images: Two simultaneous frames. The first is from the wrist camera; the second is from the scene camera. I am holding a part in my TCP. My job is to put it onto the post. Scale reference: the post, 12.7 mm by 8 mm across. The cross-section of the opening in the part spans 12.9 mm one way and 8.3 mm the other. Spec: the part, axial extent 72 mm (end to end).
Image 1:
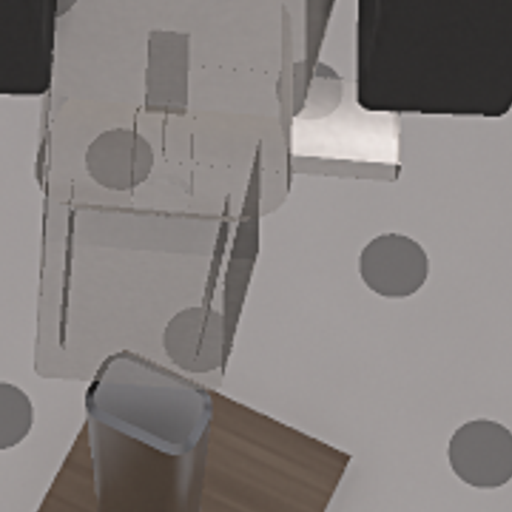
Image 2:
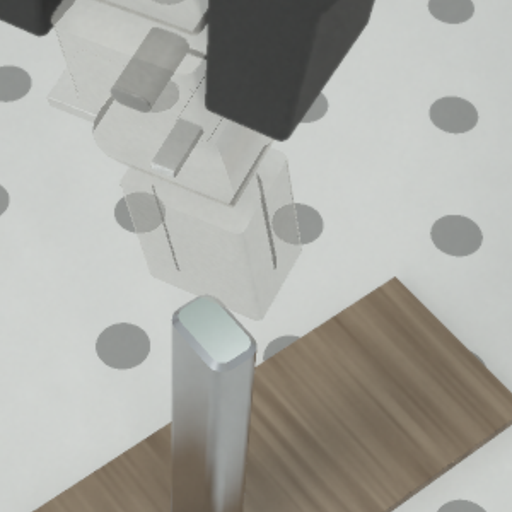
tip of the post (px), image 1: [148, 400]
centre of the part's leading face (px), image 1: [130, 326]
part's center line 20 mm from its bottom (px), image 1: [150, 203]
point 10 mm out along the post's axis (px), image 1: [148, 368]
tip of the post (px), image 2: [214, 329]
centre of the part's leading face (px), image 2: [225, 261]
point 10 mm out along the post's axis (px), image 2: [216, 289]
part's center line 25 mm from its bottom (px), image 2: [200, 159]
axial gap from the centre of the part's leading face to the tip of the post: 0.0188 m
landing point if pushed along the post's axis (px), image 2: [221, 338]
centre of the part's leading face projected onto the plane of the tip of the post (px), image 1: [132, 391]
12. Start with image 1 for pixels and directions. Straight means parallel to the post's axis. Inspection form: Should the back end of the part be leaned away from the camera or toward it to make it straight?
The back end should be leaned 9° toward the camera.
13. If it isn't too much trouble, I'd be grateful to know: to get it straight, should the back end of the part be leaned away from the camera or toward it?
Toward
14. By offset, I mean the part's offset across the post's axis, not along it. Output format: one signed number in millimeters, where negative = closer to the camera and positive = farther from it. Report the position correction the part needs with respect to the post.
-1.0
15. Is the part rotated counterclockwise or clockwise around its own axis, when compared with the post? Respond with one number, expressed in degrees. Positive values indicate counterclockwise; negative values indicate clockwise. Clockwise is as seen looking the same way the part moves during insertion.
+24
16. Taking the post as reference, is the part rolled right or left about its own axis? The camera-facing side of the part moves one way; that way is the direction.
right
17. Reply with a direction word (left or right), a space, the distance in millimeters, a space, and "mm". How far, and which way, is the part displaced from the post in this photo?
left 1.6 mm
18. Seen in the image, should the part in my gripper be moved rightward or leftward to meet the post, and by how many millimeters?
Rightward, 1.6 mm
